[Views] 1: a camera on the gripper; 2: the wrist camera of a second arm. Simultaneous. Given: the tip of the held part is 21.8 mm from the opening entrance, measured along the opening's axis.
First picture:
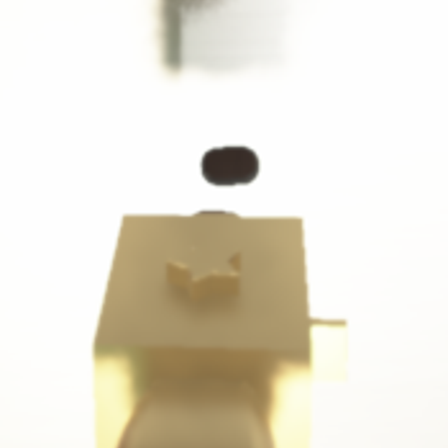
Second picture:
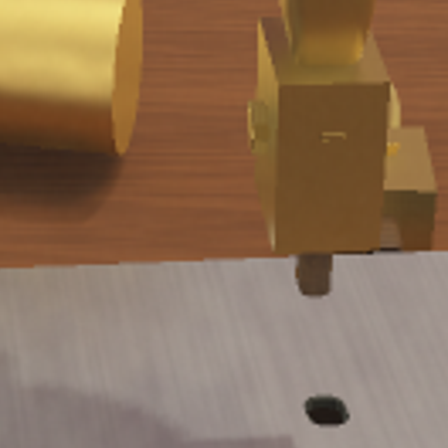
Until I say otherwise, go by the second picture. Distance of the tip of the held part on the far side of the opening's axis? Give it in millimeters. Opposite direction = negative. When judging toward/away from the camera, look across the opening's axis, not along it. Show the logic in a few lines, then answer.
The second picture: tip at (313, 284), opening at (326, 410)
The first picture: tip at (216, 226), opening at (230, 166)
Let g be the gap along the axis, d the offset away from the second picture's camera, and s the offset to the right in the second picture
s ≈ -2.9 mm
In the second picture it looks 16.7 mm out along the axis: 0.84 g + 0.55 d = 16.7
In the first picture it looks -2.0 mm across the axis (right is positive): 0.96 d - 0.26 s = -2.0
Solving: g = 21.8 mm, d = -2.9 mm
Answer: -2.9
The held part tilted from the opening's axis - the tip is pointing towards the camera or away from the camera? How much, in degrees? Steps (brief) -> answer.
Tip at (313, 284)
30 mm back along its center line: (321, 83)
If it were straight, that would be at (325, 76)
The difference has a component of 6.3 px towards the camera
At about 3.33 px/mm, that's 6.3 / 3.33 = 1.9 mm
Its back end leans asin(1.9 / 30) = 4° that way, so its tip points away from the camera
Answer: away, 4°
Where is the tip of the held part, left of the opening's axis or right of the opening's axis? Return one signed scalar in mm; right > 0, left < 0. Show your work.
Tip at (313, 284), opening at (326, 410)
Gap along the axis ≈ 21.8 mm
Pushed straight in, it lands at (304, 420)
Its miss has a component of 20.9 px left
Scale that way ≈ 7.17 px/mm
Offset = 20.9 / 7.17 = 2.9 mm
Answer: -2.9
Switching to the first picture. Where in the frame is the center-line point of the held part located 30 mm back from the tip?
(204, 387)
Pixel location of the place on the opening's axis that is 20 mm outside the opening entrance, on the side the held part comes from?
(236, 246)
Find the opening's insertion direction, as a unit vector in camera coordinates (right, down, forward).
[0.02, -0.32, 0.95]
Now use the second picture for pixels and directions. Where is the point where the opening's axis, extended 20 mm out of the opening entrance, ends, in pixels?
(334, 286)
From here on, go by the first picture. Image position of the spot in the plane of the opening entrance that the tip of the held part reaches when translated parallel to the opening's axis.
(212, 141)
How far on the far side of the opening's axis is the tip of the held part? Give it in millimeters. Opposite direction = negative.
-3.5
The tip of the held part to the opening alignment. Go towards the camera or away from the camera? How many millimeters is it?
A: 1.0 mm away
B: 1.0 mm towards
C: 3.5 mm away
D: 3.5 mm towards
C
